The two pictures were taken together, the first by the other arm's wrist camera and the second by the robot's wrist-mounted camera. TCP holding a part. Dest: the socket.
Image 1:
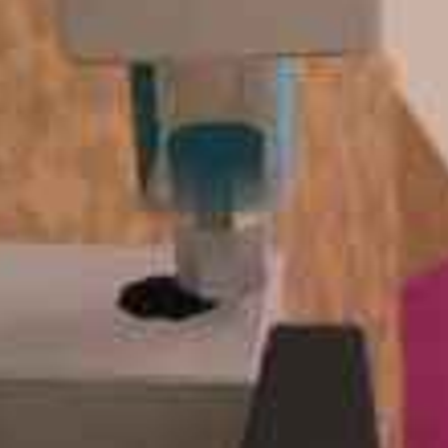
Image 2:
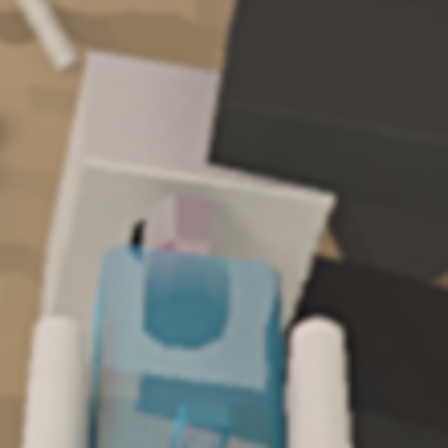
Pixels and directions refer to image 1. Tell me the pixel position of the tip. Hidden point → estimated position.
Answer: (223, 279)
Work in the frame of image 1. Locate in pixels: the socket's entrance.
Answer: (168, 297)
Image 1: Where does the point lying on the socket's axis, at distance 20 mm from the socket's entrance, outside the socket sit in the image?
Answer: (151, 67)
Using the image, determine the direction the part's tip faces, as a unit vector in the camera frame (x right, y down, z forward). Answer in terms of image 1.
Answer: [-0.02, 0.85, 0.53]
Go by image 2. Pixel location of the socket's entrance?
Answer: (174, 244)
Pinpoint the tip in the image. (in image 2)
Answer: (185, 222)
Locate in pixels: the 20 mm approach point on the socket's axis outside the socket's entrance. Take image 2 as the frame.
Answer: (171, 403)
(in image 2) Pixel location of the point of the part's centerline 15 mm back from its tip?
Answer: (185, 341)
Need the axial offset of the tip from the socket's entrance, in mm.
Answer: 2
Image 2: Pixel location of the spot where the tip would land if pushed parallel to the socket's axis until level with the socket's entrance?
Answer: (185, 208)
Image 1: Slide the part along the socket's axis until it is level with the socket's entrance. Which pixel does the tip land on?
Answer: (224, 299)
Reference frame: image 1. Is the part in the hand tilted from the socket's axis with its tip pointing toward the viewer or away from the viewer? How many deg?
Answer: 0°
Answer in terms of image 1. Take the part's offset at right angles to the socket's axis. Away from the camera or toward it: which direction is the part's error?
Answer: Toward the camera.
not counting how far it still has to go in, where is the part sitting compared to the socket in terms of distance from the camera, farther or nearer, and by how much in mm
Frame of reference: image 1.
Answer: nearer, 1 mm
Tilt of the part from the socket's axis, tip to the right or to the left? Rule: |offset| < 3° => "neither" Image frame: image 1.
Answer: neither
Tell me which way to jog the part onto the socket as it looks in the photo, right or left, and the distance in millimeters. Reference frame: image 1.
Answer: Left, 5 millimeters
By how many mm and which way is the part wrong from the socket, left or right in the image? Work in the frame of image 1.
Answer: 5 mm right
